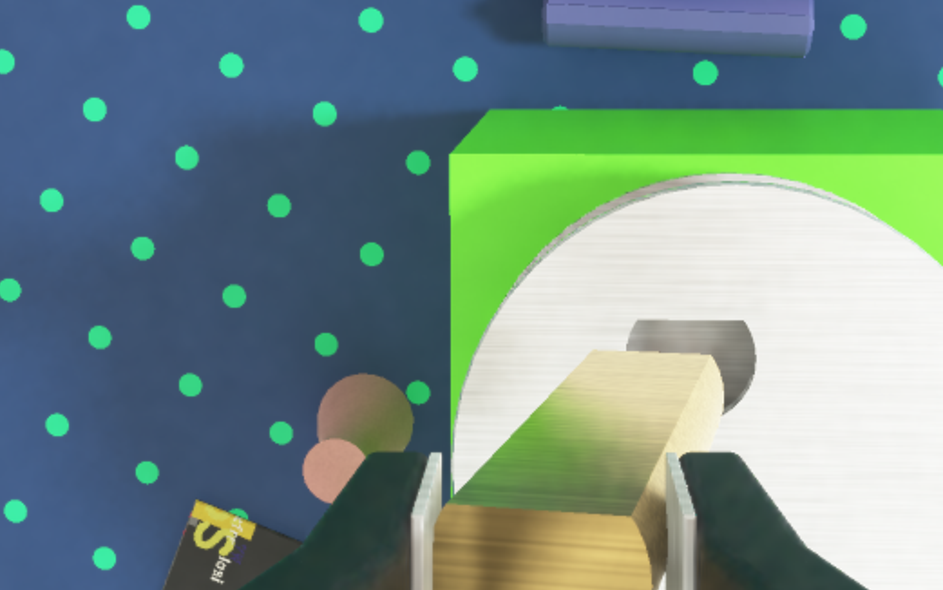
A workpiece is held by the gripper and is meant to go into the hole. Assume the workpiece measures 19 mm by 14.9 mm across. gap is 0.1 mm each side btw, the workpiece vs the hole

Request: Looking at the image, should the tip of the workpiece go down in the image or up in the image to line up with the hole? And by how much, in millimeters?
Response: Down, 0.2 mm
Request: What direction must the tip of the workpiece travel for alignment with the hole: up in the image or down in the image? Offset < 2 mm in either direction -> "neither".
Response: neither
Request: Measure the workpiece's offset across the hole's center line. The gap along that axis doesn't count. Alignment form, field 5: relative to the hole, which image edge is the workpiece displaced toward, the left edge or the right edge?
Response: Left edge
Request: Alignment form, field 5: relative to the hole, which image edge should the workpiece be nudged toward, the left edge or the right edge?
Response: Right edge
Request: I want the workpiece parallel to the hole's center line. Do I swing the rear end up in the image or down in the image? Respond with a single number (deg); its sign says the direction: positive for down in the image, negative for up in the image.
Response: +1.0
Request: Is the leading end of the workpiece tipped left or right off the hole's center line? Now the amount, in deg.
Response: Right, 8.0 degrees
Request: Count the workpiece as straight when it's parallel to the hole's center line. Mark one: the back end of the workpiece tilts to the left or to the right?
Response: left
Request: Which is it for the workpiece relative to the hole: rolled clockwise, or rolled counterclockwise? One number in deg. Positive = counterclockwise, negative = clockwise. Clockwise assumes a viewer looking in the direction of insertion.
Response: -0.2
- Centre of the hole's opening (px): [690, 357]
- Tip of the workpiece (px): [651, 393]
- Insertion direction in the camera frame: [0.07, 0.01, 1.00]
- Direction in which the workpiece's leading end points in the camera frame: [0.21, 0.03, 0.98]
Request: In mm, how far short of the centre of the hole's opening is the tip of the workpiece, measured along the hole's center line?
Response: Can't tell exactly from nearly end-on: probably 10 to 31 mm. A look from the side would settle it.
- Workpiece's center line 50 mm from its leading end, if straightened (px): [651, 522]
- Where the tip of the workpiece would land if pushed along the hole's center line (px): [651, 355]
